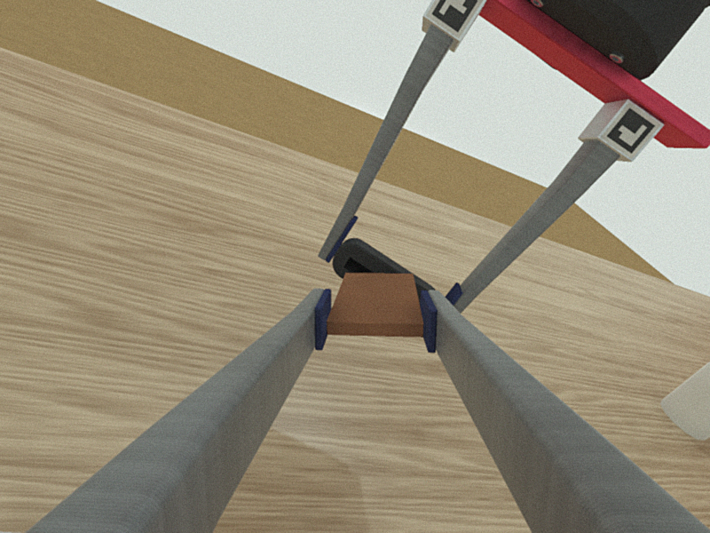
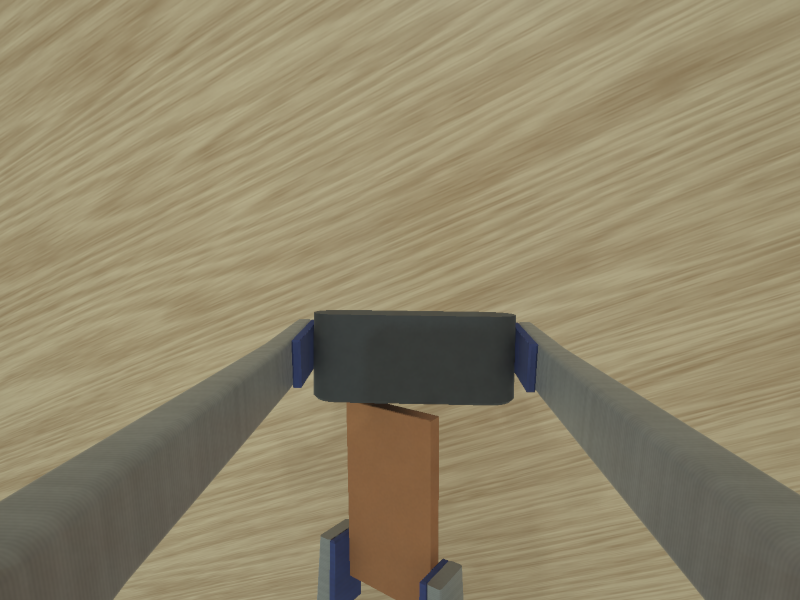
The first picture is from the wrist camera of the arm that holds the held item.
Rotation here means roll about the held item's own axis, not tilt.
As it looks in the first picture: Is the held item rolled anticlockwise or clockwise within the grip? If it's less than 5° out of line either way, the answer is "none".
none
